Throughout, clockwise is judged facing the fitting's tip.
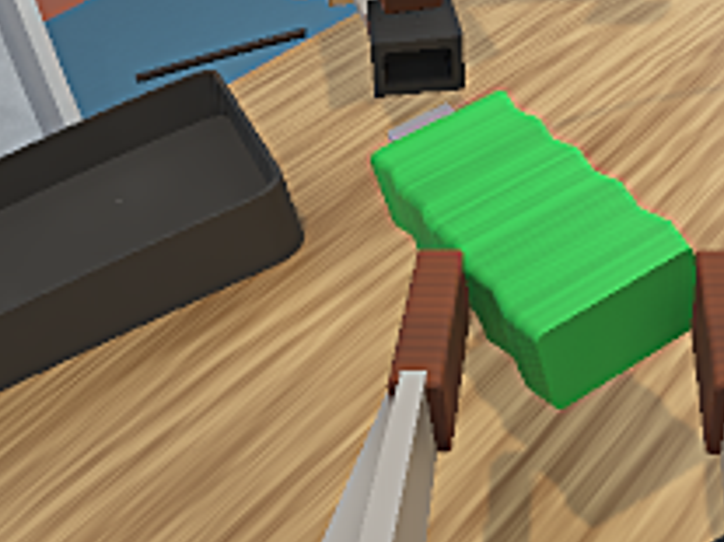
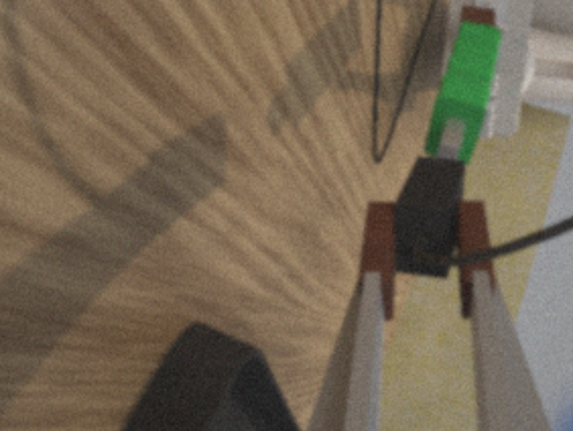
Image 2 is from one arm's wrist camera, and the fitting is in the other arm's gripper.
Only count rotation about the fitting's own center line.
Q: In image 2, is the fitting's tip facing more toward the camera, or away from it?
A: toward
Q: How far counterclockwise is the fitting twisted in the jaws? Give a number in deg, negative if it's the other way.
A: -10.6
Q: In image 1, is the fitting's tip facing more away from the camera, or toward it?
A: away
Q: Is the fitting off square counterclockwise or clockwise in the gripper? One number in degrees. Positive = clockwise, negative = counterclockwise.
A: 10.6
